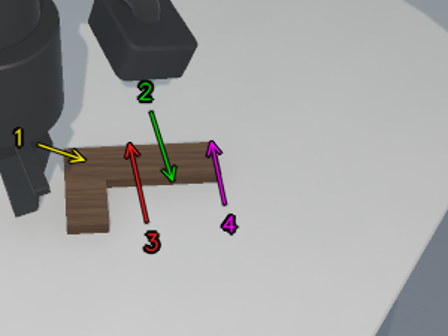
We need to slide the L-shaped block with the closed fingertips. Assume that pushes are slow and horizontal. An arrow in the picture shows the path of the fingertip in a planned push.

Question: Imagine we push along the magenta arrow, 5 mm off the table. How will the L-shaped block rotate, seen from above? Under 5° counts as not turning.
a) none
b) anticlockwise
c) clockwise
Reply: b
